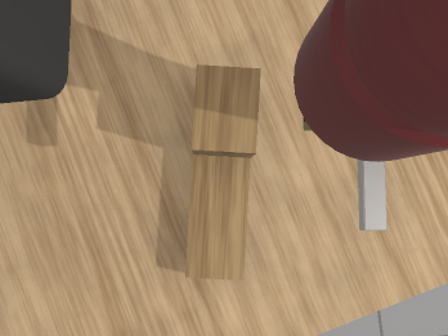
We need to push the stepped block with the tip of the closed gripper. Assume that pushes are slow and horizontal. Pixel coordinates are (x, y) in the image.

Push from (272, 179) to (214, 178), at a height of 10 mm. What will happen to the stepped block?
It slides, and turns clockwise by about 30° (seen from above).
